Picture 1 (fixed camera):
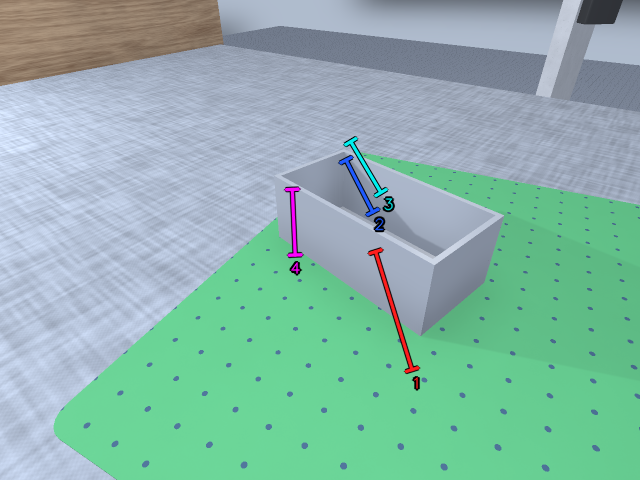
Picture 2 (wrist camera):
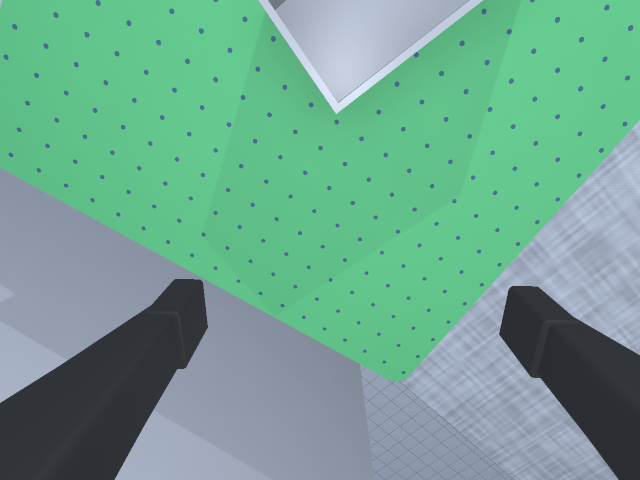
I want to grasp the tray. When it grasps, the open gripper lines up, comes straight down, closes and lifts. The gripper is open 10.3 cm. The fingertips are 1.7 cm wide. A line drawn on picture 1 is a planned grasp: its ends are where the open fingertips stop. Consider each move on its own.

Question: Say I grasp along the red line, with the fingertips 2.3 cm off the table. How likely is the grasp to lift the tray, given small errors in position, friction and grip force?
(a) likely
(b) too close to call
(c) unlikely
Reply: a

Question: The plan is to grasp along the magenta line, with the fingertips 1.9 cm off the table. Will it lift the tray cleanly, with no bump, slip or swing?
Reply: No
